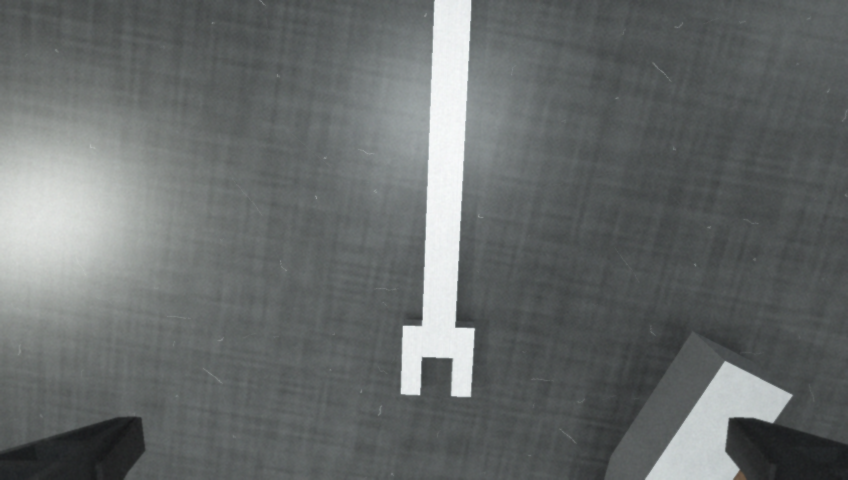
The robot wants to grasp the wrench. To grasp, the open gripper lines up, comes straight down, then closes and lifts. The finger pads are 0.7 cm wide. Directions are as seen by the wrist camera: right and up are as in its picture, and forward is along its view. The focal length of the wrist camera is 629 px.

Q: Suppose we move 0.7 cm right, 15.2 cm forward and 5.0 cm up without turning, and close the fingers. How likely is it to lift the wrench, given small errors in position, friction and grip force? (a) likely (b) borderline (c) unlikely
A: a

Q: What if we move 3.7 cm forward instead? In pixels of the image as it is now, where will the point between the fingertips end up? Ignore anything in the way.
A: (430, 385)

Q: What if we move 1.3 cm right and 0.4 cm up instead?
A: (505, 408)
